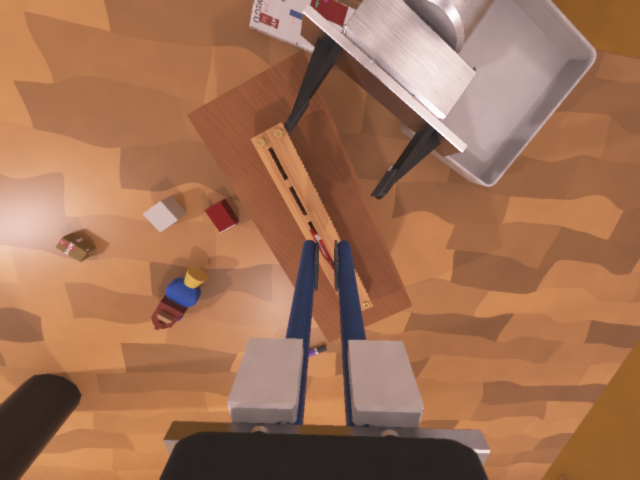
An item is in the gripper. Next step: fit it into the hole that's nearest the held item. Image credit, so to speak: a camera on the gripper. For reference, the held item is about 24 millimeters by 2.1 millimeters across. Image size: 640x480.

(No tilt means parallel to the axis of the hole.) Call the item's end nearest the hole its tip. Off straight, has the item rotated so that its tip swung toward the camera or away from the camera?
Away from the camera
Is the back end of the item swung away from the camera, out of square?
No
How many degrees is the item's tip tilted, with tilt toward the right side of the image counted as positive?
-11°
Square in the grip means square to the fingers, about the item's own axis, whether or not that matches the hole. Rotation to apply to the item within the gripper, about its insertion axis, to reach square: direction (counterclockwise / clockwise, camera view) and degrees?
clockwise, 26°
